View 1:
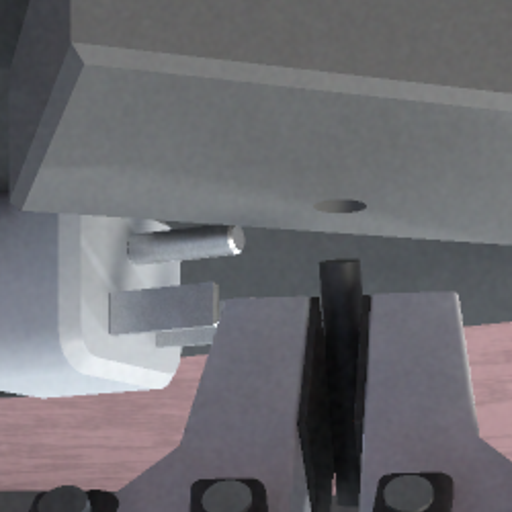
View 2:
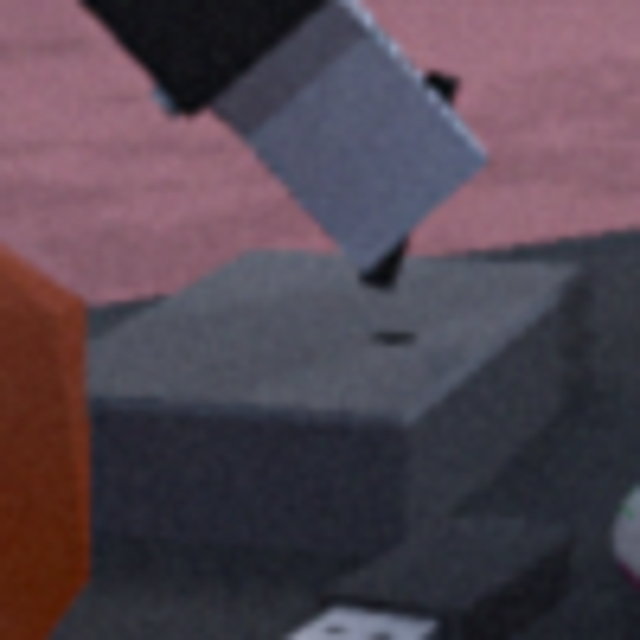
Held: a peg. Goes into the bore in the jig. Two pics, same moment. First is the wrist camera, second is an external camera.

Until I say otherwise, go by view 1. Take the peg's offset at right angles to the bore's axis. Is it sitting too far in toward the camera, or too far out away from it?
Too far in toward the camera
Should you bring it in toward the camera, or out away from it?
Out away from it
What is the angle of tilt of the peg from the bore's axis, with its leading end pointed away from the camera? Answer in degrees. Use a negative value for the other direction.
-18
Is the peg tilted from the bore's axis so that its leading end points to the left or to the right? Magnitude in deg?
3° left
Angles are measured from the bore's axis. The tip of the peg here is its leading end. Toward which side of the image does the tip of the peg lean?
Left
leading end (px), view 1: (339, 261)
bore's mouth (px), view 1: (340, 206)
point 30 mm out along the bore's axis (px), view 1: (345, 469)
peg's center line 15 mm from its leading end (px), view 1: (348, 392)
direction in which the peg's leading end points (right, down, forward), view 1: [-0.05, -0.97, -0.22]
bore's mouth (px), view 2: (394, 338)
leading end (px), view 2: (375, 285)
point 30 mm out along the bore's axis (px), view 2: (393, 102)
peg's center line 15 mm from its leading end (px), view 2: (412, 171)
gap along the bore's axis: 7 mm
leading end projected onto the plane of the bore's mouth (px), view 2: (375, 339)
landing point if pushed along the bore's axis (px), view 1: (338, 201)
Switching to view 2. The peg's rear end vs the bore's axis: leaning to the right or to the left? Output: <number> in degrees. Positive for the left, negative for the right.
-18
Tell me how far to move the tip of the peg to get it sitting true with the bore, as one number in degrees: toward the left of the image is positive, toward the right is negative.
-18°
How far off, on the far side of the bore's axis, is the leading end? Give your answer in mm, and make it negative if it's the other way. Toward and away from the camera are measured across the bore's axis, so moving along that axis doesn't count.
0
